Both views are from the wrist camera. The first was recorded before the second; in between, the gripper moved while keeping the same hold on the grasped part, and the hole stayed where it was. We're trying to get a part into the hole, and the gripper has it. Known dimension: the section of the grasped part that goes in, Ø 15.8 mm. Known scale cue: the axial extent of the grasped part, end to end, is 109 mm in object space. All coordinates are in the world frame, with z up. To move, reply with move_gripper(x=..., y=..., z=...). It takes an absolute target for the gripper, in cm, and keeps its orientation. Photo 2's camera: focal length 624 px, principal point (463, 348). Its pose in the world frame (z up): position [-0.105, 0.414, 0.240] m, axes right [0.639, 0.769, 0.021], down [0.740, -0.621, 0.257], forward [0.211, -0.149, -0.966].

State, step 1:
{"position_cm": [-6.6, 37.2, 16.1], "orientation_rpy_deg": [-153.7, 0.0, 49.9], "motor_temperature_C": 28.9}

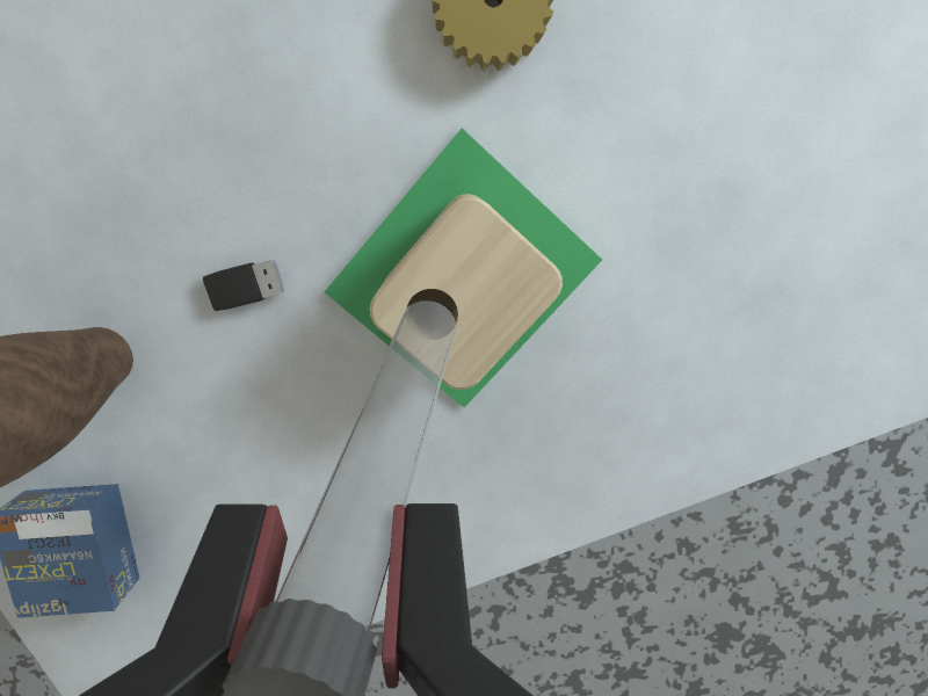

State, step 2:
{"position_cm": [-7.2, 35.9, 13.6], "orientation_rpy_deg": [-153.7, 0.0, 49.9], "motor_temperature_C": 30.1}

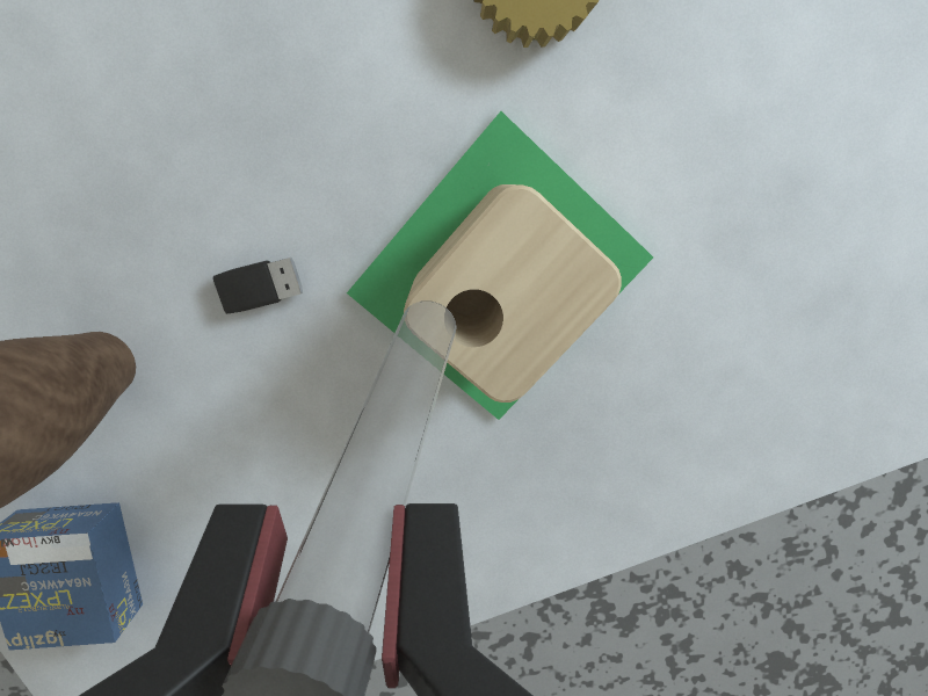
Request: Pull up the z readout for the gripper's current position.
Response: 13.6
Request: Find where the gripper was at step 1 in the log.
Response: [-6.6, 37.2, 16.1]
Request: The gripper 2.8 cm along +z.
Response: move_gripper(x=-7.2, y=35.9, z=16.4)
